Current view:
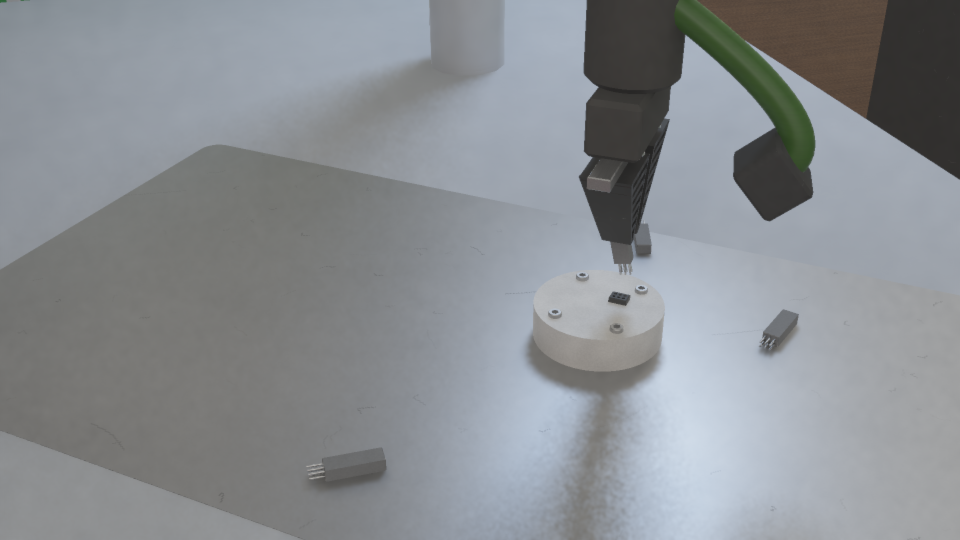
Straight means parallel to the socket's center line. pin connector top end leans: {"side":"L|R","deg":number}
{"side":"L","deg":12.1}

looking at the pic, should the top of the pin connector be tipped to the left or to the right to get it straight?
right

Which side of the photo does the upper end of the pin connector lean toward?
The left.

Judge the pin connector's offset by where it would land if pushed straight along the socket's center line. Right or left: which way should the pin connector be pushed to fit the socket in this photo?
It should be pushed to the left.

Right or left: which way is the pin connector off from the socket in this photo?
It's off to the right.

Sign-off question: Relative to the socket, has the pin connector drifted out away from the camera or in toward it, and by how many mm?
Out away from the camera, 2.4 mm

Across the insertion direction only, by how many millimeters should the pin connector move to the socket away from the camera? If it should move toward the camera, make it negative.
-2.4 mm
